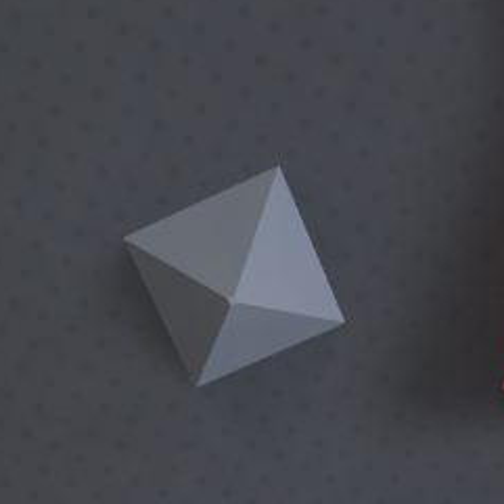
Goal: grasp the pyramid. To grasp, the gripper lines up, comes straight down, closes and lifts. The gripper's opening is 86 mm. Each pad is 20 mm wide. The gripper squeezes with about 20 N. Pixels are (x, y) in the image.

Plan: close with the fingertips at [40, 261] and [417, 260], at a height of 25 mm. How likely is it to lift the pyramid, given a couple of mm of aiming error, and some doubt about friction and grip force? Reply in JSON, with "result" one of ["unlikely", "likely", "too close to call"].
{"result": "unlikely"}
